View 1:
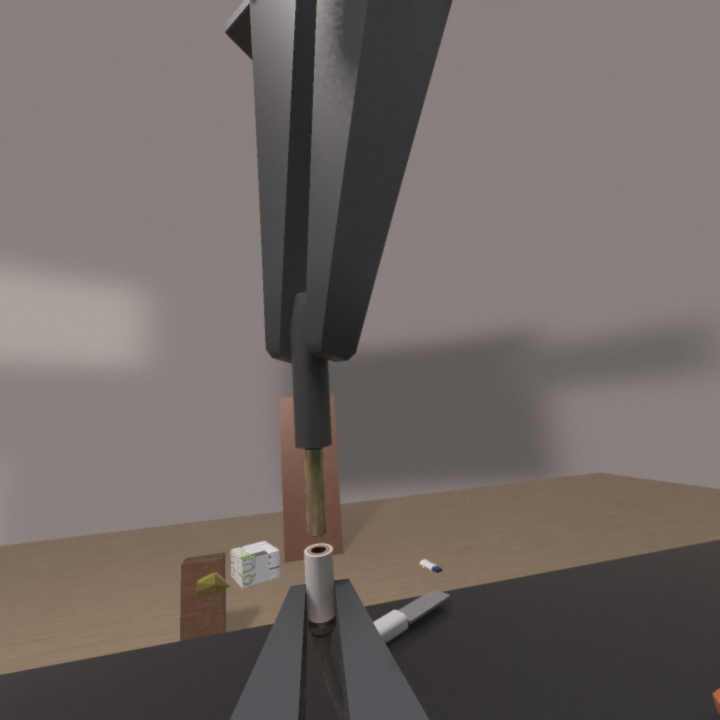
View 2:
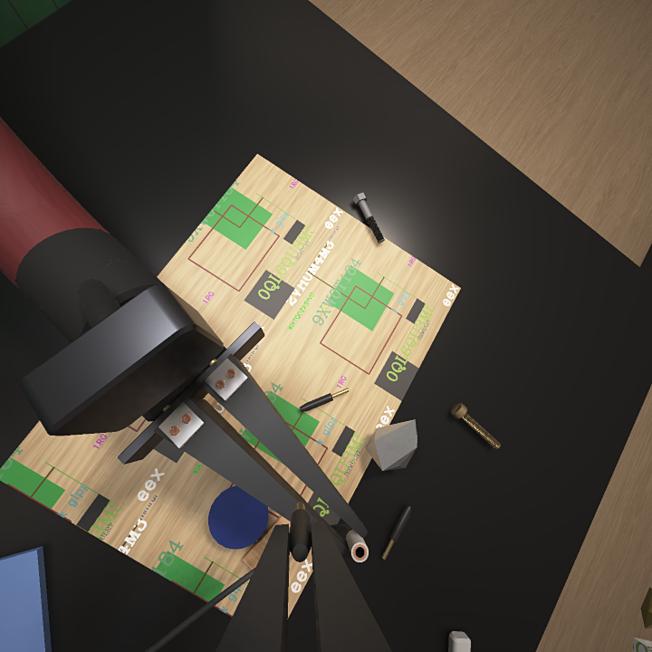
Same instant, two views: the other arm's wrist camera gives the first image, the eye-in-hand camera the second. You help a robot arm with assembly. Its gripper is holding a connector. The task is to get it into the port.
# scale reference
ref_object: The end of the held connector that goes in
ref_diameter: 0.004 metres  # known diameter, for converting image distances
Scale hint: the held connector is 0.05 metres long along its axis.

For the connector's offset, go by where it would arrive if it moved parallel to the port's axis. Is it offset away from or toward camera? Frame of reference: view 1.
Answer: Toward
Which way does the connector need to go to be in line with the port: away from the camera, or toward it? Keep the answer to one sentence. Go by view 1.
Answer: It needs to go away from the camera.
